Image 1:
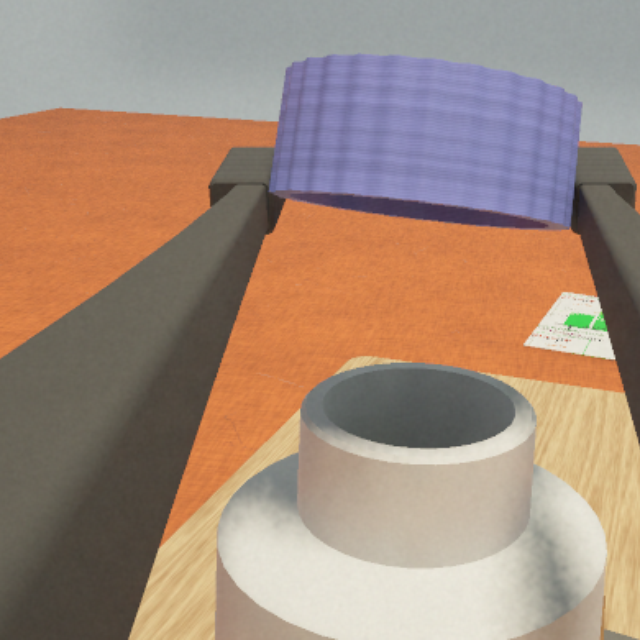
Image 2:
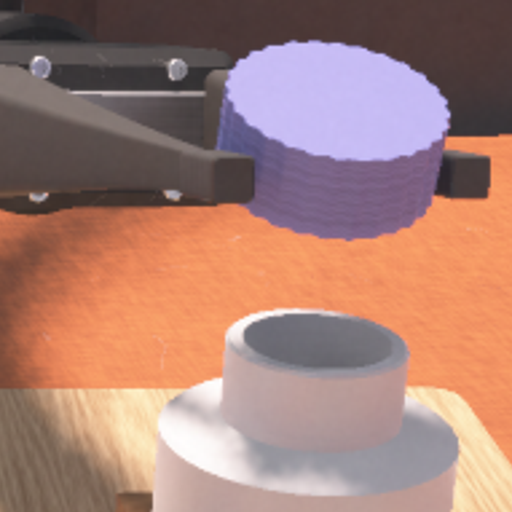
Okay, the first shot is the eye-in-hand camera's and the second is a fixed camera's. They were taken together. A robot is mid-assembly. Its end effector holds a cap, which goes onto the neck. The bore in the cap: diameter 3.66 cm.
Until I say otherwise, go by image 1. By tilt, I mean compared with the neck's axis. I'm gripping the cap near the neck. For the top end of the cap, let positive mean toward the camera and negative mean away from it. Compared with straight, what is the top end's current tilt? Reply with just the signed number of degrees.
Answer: -16
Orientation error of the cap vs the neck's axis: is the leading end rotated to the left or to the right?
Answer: left
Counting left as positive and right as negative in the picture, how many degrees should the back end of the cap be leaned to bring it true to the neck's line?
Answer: 4°
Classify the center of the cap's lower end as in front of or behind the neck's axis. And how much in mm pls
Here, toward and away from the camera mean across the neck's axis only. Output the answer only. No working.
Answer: in front, 6 mm
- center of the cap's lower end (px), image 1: (419, 211)
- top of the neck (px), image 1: (419, 404)
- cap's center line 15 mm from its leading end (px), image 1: (432, 107)
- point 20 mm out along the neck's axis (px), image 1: (425, 276)
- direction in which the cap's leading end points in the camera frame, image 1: [-0.12, 0.98, -0.13]
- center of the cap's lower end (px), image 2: (324, 176)
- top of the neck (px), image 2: (318, 340)
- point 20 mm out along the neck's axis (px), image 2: (327, 242)
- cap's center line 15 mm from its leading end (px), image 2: (336, 109)
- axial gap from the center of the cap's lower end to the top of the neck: 31 mm
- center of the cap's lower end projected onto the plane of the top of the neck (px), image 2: (309, 328)
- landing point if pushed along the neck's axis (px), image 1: (409, 421)
